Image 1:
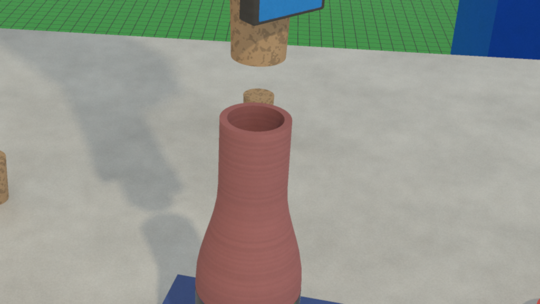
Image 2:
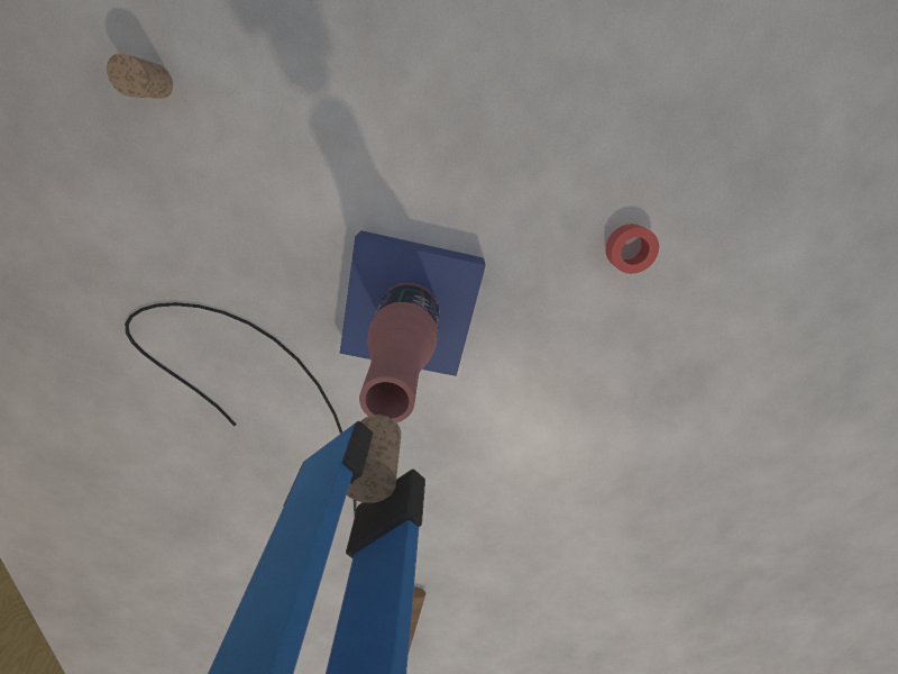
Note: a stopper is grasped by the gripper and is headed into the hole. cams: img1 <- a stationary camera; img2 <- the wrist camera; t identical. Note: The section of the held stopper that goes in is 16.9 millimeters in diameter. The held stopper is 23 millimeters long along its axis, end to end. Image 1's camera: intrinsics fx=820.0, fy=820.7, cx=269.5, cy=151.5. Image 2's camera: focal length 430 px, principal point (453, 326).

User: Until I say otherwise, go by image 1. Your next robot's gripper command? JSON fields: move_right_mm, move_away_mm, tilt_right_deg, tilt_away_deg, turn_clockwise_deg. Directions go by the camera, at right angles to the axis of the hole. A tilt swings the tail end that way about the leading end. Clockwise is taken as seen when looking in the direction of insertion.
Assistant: {"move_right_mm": 0.1, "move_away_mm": 0.1, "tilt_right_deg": 0, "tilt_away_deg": 0, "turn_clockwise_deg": 0}

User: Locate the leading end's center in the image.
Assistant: (258, 55)

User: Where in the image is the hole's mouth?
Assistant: (255, 118)

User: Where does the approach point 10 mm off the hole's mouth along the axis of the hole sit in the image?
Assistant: (257, 87)

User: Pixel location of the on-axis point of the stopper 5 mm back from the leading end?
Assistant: (259, 39)

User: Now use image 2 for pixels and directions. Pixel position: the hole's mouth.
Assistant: (387, 400)

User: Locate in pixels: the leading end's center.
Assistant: (378, 433)

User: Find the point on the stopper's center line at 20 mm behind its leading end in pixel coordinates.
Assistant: (368, 474)

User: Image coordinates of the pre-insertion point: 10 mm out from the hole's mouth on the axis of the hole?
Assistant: (383, 416)

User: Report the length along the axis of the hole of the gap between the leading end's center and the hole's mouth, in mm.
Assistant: 20.2 mm

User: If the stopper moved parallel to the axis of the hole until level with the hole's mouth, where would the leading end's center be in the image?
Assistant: (386, 401)

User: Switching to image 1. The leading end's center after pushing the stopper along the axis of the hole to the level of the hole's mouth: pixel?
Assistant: (255, 118)
